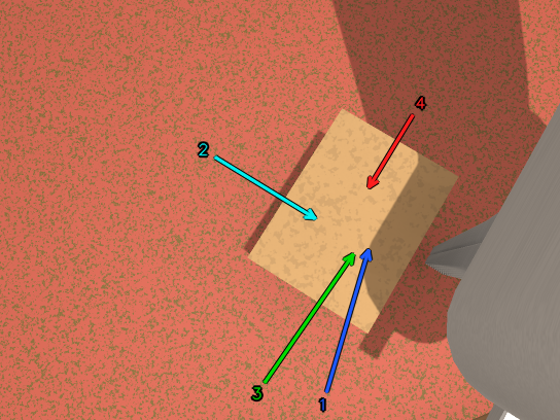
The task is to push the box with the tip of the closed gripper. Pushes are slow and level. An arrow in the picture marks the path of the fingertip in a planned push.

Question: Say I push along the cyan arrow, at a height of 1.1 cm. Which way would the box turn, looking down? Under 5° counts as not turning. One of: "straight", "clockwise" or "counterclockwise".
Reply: straight
